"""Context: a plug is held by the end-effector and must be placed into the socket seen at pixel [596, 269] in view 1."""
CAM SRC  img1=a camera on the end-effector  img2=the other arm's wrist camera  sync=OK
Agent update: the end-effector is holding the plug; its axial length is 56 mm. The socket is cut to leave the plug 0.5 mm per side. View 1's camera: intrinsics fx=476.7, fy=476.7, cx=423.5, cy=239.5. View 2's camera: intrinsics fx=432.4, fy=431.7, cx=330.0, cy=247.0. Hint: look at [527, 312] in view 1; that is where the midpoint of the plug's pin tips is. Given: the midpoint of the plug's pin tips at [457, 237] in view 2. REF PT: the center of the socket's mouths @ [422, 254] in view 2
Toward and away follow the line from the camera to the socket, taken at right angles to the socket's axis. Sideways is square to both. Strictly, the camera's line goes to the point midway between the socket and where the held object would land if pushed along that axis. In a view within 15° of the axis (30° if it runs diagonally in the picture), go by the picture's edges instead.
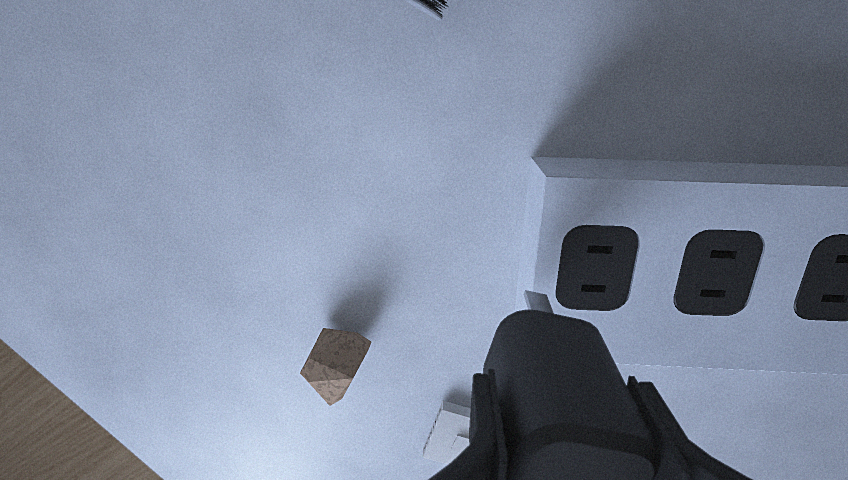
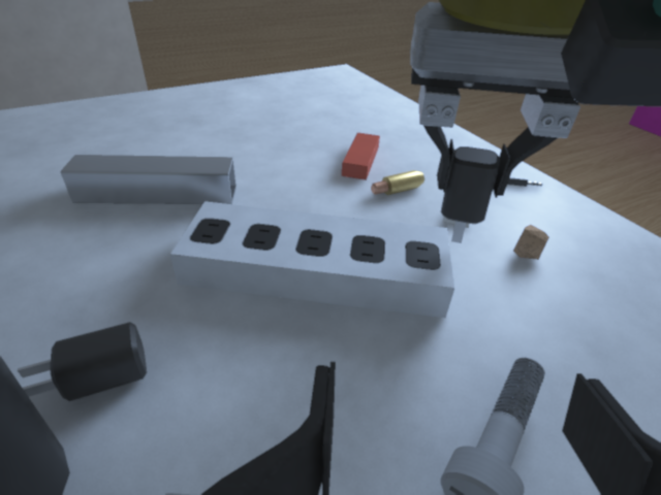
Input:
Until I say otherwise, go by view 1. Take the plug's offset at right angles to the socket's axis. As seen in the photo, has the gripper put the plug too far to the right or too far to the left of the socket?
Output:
It has put it too far to the left.
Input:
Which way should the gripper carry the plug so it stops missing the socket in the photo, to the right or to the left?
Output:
It should carry it to the right.
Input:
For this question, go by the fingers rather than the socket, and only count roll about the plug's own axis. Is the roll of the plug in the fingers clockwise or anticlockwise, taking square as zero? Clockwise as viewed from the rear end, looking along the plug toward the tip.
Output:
Clockwise
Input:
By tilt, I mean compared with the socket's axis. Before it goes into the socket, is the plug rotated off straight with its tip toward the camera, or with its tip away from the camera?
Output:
It's rotated with its tip toward the camera.
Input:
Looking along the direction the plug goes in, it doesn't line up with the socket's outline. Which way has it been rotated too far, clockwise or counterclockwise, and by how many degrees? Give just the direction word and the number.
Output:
clockwise 12
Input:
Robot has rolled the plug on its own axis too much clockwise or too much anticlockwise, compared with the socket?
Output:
clockwise
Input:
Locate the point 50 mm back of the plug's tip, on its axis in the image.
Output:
[571, 460]
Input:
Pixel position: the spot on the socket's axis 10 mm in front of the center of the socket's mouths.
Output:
[606, 284]
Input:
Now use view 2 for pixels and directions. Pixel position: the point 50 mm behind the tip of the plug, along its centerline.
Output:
[473, 165]
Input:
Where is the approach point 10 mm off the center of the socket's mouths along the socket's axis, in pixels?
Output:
[425, 242]
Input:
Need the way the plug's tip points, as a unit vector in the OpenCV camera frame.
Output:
[-0.02, 0.82, 0.57]
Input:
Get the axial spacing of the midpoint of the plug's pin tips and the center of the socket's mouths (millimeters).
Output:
9.9 mm
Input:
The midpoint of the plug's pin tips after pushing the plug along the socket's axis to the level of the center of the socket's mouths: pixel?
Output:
[453, 249]
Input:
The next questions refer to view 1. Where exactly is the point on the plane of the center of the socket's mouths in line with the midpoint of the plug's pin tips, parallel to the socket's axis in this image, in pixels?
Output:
[522, 295]
